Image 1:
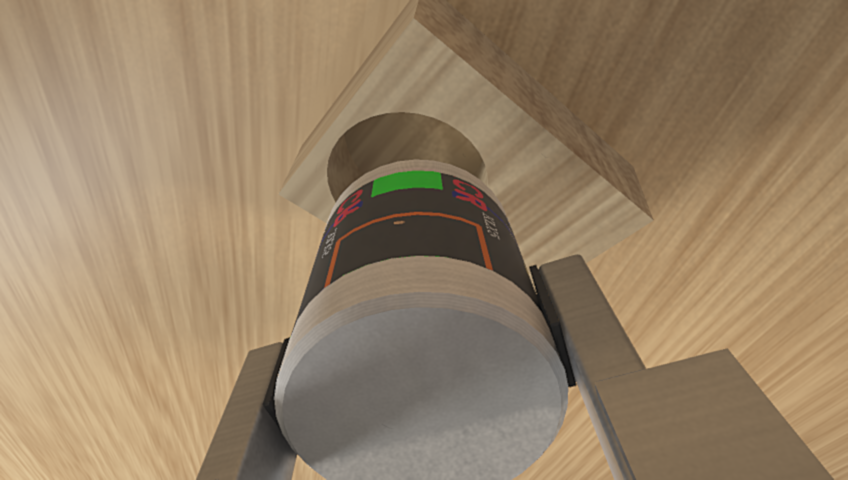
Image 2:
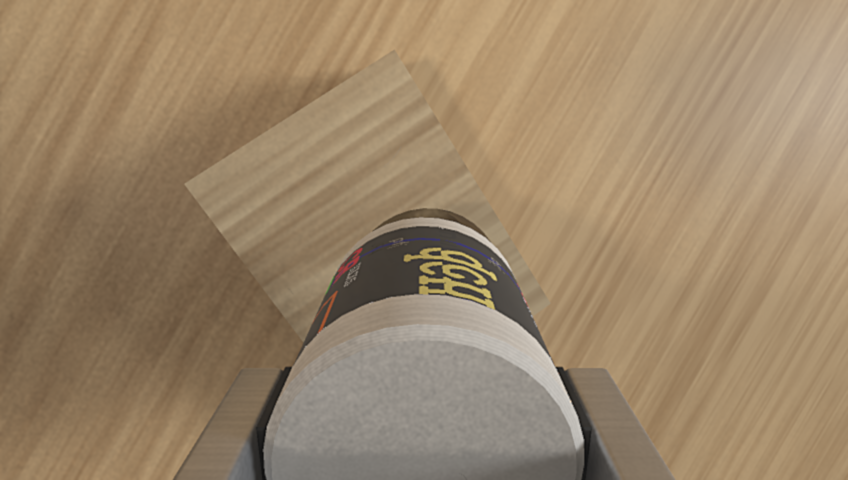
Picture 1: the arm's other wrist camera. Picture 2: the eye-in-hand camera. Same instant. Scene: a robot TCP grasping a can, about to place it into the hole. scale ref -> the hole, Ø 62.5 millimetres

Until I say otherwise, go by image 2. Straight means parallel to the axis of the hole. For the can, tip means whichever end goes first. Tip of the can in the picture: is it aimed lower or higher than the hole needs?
higher
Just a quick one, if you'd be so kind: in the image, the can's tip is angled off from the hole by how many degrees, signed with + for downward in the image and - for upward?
-11.1°
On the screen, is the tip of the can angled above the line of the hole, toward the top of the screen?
Yes
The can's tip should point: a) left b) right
a
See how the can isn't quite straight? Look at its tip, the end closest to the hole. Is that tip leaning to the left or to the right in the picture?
Right
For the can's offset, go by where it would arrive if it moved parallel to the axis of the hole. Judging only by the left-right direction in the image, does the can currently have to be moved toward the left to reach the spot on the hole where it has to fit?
No
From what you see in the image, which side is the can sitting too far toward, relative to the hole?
The left
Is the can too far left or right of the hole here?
left
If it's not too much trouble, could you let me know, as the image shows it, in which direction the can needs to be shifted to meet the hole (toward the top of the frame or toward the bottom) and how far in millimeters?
Toward the bottom of the frame, 1.1 mm
